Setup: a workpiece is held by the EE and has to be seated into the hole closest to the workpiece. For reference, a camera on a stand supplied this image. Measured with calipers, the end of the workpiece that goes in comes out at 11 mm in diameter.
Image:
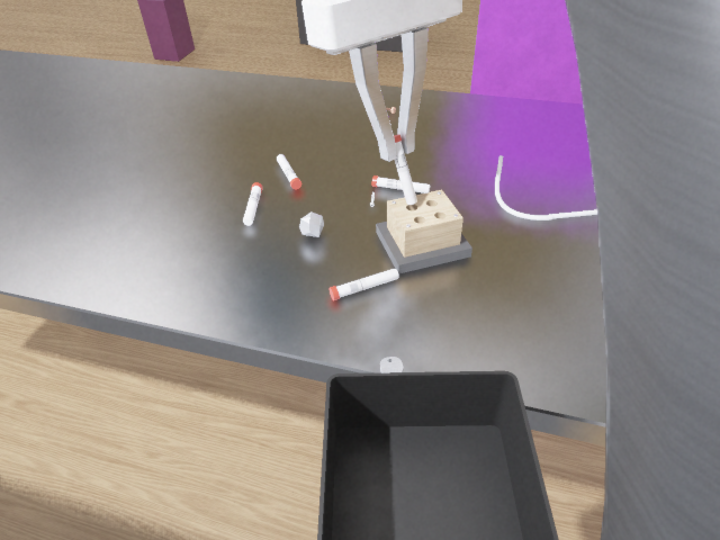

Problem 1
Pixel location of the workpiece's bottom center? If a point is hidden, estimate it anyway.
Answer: [412, 203]
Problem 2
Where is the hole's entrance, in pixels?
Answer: [411, 207]
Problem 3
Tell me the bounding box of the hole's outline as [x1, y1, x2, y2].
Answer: [406, 203, 417, 210]
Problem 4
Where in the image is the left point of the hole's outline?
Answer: [406, 207]
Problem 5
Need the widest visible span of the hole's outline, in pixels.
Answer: 11 px
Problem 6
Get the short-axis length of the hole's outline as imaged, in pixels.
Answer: 7 px
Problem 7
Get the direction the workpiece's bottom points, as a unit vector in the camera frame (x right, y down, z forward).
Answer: [0.30, 0.90, 0.33]
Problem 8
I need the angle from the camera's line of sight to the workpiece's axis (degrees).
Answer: 76°
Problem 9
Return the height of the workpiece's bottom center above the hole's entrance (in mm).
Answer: 5.2 mm
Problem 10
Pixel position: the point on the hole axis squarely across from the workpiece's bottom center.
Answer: [412, 203]
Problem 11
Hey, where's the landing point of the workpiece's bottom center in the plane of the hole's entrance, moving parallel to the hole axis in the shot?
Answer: [412, 207]
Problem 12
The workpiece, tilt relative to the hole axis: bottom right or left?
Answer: Right
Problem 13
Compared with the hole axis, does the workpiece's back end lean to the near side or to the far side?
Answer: Far side
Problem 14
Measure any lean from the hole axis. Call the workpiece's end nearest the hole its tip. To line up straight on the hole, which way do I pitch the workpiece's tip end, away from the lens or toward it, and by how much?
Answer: Away from the lens, 21°
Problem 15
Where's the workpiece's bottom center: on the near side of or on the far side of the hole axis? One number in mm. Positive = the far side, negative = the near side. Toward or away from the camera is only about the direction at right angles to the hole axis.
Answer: 0.0
